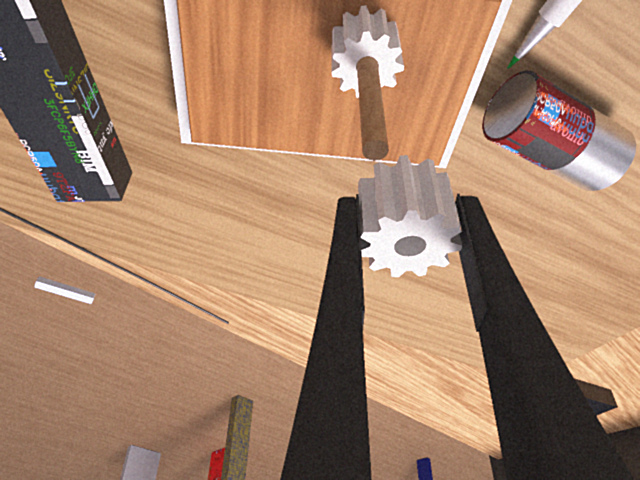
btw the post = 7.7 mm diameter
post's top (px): (375, 150)
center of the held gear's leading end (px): (402, 191)
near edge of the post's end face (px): (374, 140)
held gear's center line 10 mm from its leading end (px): (406, 218)
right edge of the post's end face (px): (388, 148)
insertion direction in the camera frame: [0.01, -0.76, 0.65]
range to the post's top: 14.7 cm
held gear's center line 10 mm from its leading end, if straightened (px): (406, 218)
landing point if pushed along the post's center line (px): (397, 153)
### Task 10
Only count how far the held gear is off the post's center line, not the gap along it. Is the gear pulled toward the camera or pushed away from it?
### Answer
pushed
